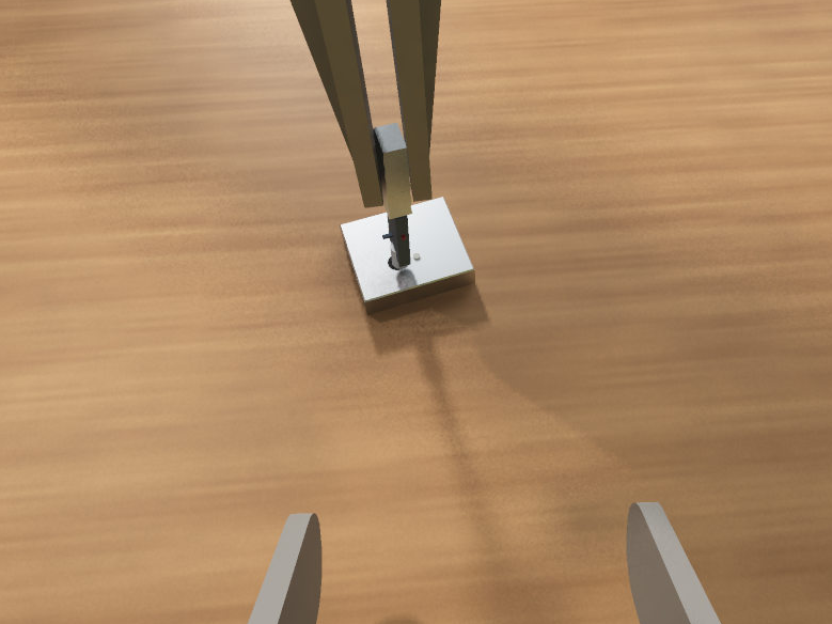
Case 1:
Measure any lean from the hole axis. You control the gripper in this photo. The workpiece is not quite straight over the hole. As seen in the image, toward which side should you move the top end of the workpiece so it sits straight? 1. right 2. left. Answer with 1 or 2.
2
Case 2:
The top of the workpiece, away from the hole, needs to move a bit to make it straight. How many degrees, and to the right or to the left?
2° to the left
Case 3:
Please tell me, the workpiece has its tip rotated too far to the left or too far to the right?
Too far to the left.
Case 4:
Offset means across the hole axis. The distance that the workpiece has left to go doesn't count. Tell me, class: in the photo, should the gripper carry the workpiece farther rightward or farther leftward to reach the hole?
It should carry it farther leftward.
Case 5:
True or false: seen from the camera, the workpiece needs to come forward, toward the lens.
False
